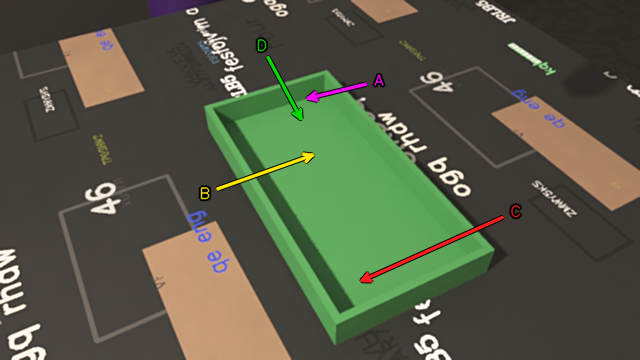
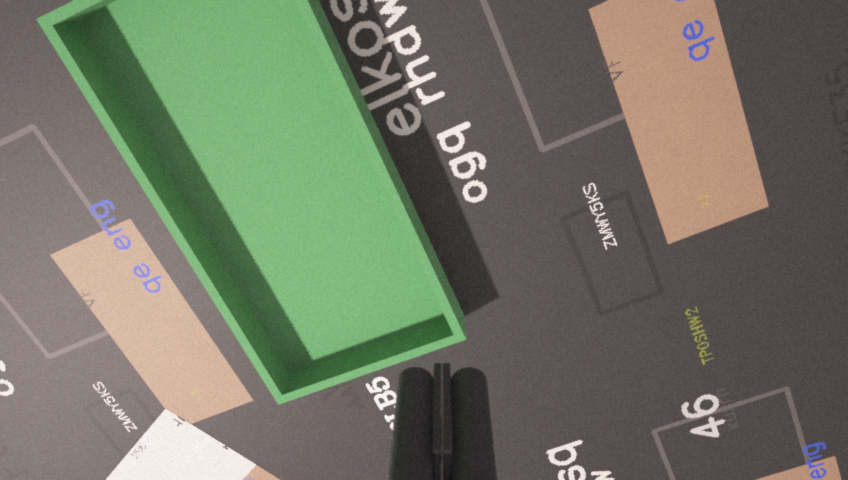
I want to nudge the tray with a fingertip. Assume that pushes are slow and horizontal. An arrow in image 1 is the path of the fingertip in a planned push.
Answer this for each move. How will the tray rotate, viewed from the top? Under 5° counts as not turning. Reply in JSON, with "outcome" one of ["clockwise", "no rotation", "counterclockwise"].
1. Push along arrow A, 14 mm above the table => {"outcome": "counterclockwise"}
